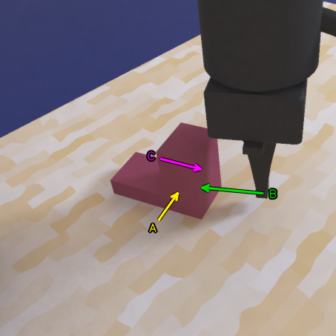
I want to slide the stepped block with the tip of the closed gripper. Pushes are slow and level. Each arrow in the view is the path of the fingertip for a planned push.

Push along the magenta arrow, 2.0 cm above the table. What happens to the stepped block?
It slides, and turns clockwise by about 25° (seen from above).
